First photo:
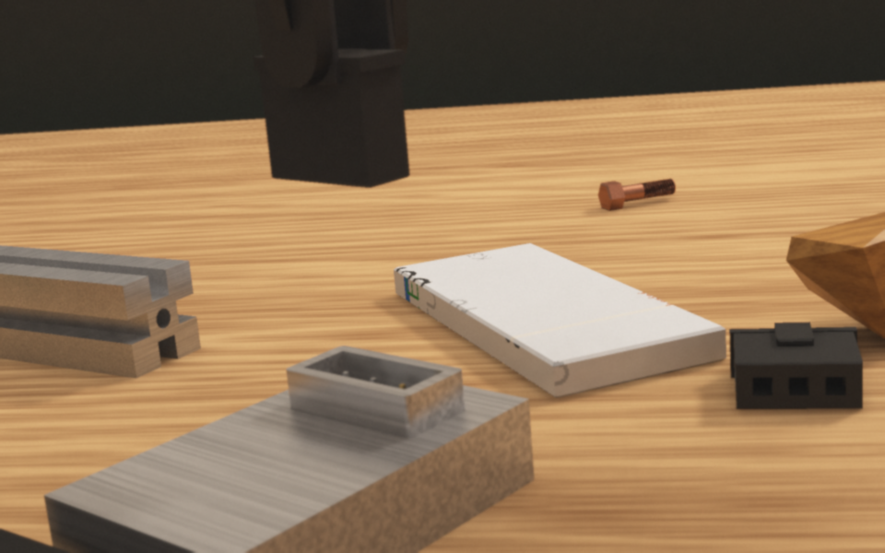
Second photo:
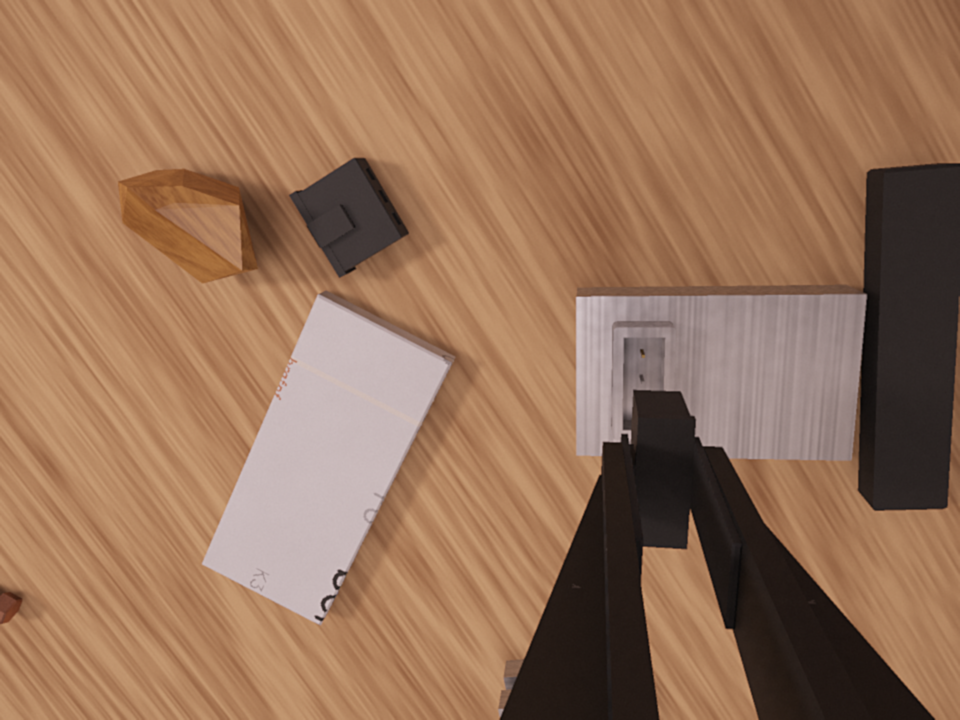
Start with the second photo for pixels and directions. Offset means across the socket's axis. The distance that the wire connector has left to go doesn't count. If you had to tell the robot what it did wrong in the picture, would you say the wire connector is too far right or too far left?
I'd say it's too far left.

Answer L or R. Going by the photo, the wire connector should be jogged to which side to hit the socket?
R

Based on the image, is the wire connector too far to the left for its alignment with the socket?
Yes

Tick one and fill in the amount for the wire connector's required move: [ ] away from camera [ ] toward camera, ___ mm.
Toward camera, 3 mm

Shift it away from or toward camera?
Toward

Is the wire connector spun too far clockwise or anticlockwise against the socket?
clockwise

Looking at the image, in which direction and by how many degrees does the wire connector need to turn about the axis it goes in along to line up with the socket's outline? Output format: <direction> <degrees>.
counterclockwise 1.6

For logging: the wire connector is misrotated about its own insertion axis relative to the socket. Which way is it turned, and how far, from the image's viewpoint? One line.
clockwise 1.6 degrees
